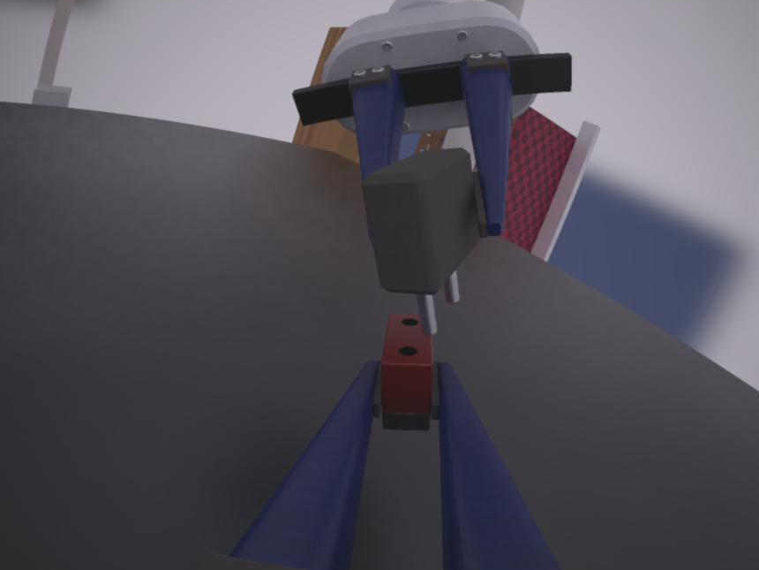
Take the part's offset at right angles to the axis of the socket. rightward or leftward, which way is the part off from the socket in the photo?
rightward
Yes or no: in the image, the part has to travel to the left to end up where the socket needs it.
Yes
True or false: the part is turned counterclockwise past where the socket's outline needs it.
False
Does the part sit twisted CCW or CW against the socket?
It sits twisted 23° CW.
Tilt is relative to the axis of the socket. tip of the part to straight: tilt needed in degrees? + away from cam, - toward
-4°
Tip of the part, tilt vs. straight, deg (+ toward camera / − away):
-4°
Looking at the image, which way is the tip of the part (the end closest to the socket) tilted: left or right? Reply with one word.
right
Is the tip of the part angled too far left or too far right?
Too far right
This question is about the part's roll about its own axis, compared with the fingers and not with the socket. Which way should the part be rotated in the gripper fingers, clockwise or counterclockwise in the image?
Counterclockwise
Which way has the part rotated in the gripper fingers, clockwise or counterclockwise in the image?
Clockwise
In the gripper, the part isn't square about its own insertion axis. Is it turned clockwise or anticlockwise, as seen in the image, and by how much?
clockwise, 19°
